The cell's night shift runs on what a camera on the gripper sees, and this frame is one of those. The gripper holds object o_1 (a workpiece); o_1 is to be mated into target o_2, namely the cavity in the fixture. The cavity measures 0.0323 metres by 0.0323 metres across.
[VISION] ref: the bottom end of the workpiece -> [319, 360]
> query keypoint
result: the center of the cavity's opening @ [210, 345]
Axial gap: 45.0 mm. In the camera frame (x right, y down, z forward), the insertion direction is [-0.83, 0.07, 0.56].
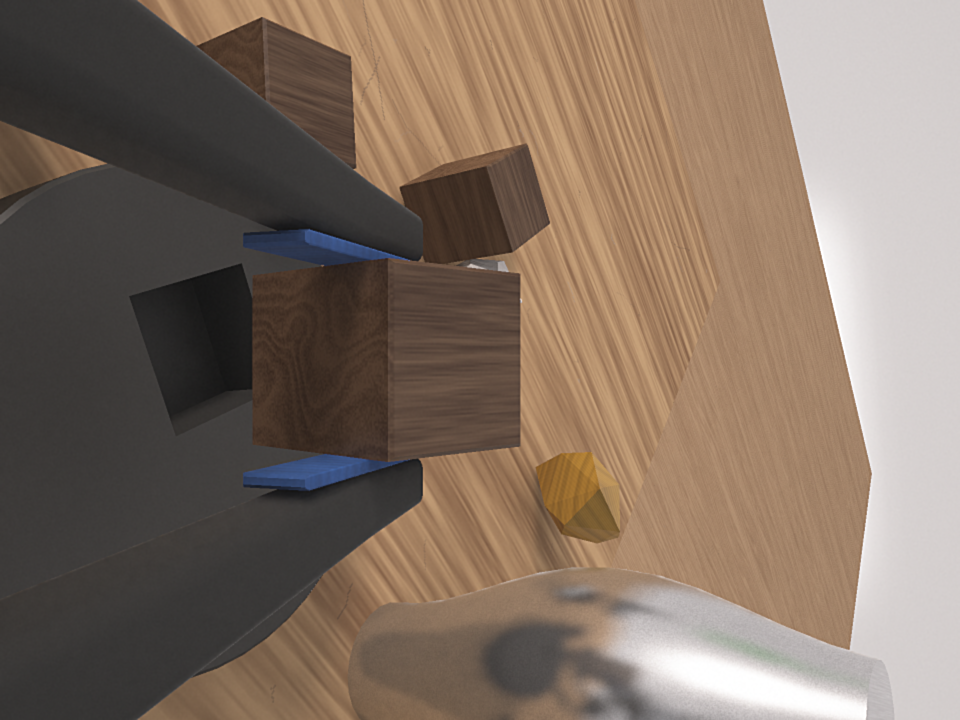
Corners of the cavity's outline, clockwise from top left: [128, 296], [241, 263], [279, 387], [175, 436]
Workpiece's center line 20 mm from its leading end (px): [387, 360]
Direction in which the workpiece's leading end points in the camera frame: [-0.73, 0.00, 0.68]
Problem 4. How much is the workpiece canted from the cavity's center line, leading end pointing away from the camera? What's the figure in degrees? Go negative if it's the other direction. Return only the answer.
9
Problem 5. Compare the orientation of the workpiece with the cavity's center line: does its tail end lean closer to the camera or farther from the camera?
Closer
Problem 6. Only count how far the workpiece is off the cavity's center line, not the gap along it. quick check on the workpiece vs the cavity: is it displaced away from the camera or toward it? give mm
toward the camera, 10.3 mm
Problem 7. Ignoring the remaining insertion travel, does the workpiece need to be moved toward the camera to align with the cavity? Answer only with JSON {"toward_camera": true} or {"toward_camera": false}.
{"toward_camera": false}
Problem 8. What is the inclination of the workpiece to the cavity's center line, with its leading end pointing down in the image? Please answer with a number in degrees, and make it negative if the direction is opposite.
-3
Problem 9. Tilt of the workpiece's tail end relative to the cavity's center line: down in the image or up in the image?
Down
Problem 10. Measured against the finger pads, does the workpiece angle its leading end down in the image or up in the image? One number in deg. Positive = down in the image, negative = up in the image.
0
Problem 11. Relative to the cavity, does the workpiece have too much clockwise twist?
Yes.
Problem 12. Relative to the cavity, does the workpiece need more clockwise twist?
No.
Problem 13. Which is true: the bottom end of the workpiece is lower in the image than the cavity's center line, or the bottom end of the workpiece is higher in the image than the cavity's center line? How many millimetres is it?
5.5 mm lower
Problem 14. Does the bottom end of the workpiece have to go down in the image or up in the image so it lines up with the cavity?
Up
